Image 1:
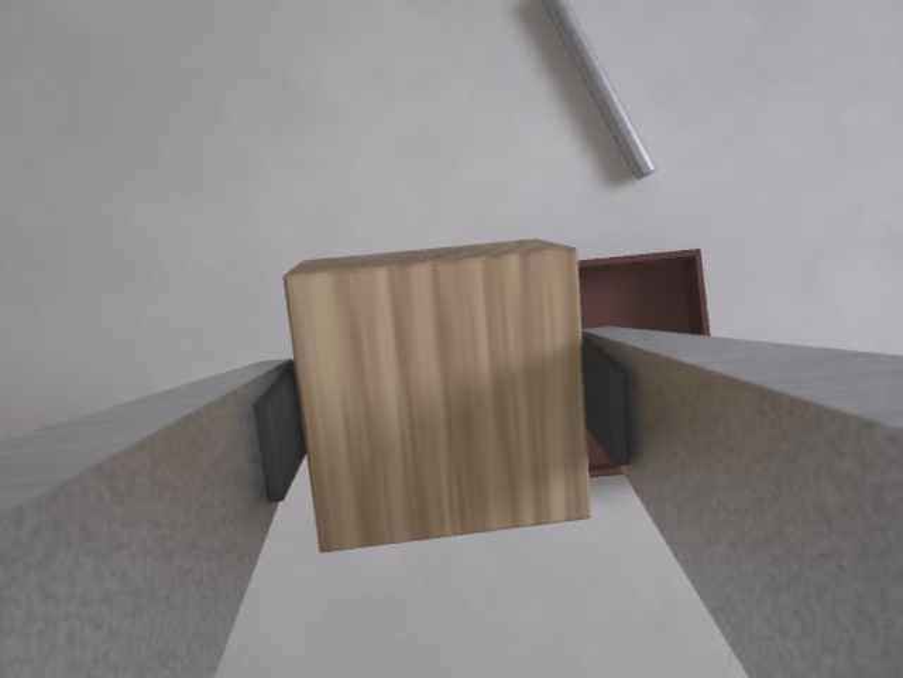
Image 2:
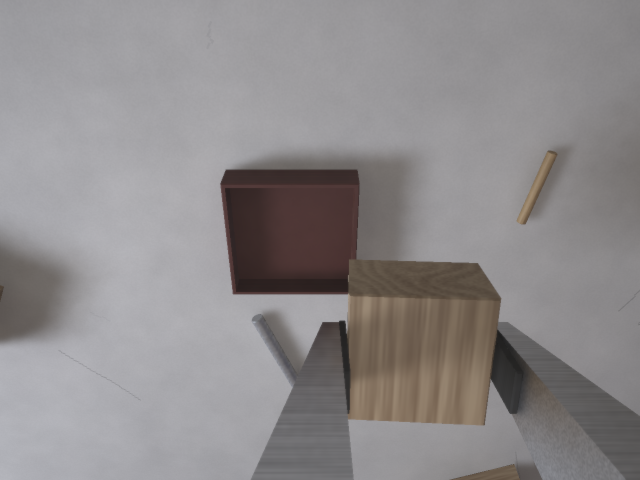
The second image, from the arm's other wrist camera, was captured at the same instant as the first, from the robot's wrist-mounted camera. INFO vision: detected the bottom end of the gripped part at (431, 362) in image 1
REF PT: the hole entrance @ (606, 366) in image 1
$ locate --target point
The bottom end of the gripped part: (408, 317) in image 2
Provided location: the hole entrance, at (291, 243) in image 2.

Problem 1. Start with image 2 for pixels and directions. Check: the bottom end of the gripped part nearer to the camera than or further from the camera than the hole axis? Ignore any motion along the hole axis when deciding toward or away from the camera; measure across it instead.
further
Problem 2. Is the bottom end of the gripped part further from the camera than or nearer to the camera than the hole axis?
further
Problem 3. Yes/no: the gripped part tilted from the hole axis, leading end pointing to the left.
no
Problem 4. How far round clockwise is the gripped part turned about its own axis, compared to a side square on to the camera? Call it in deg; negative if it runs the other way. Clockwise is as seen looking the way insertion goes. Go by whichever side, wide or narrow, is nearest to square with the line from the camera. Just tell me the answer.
15
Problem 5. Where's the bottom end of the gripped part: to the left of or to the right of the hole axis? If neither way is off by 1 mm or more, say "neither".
right
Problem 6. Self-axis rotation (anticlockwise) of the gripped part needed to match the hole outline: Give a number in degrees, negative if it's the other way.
0
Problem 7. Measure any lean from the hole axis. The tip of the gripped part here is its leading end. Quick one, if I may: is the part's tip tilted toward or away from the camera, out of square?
Away
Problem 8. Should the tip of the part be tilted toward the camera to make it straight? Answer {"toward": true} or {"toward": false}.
{"toward": true}
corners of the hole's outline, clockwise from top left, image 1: (494, 275), (695, 255), (718, 457), (515, 479)
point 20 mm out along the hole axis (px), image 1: (627, 366)
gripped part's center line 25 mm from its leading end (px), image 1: (443, 397)
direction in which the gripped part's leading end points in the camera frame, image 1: [-0.10, -0.19, 0.98]
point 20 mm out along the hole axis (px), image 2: (289, 271)
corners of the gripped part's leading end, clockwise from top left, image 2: (350, 260), (475, 263), (463, 372), (347, 367)
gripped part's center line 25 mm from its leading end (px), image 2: (417, 355)
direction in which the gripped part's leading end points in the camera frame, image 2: [0.06, -0.31, 0.95]
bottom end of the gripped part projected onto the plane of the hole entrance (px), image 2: (394, 253)
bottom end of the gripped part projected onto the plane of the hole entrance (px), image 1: (433, 363)
